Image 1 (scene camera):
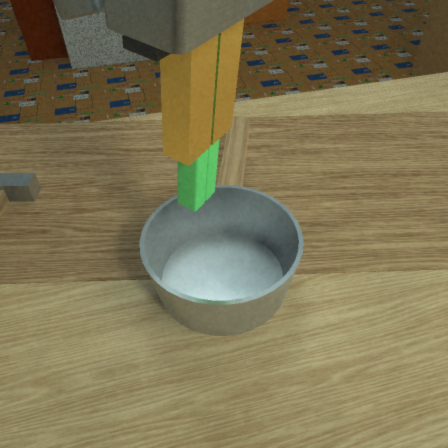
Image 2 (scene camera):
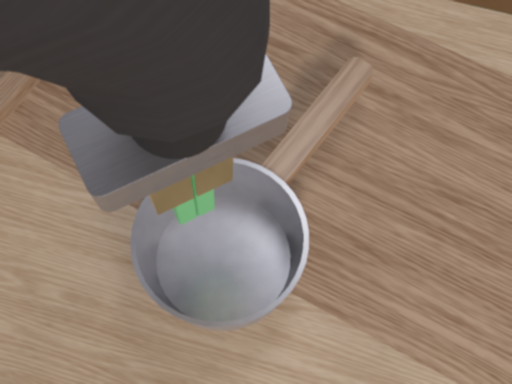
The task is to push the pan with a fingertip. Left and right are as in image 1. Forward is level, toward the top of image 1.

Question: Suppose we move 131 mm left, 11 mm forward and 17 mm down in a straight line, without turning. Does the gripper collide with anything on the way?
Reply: No
